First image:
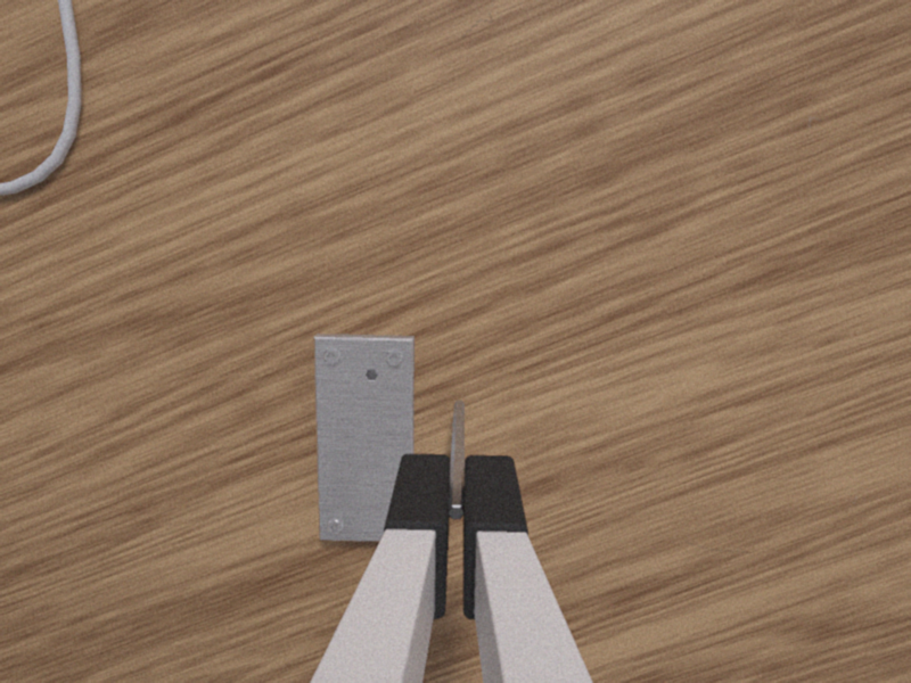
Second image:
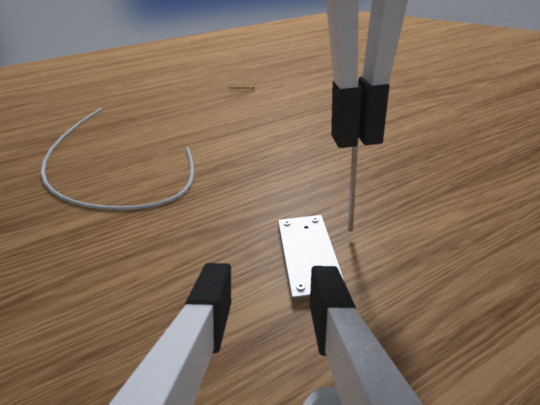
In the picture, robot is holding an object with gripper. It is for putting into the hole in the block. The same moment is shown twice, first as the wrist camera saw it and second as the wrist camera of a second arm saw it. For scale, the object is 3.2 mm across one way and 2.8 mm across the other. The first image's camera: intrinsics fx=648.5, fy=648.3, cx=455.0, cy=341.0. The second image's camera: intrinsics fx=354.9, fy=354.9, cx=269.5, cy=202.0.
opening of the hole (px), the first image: (371, 375)
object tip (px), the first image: (459, 404)
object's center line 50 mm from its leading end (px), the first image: (457, 465)
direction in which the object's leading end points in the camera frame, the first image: [0.01, -0.18, 0.98]
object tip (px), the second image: (350, 230)
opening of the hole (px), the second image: (306, 227)
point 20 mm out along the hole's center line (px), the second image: (305, 201)
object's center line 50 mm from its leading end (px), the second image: (354, 158)
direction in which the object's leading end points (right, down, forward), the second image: [0.08, 0.83, 0.55]
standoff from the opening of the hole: 0 mm
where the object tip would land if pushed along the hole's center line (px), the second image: (350, 230)
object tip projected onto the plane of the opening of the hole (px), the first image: (459, 404)

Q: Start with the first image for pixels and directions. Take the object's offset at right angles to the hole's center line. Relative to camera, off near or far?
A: Far

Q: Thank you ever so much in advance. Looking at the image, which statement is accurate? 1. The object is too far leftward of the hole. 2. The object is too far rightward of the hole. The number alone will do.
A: 2

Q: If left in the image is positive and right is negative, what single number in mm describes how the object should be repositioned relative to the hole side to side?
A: +28 mm

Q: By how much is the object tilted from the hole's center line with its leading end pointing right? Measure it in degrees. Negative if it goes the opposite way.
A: +1

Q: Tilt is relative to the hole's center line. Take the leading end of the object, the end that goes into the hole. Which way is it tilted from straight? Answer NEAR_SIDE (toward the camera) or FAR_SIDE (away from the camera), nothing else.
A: FAR_SIDE
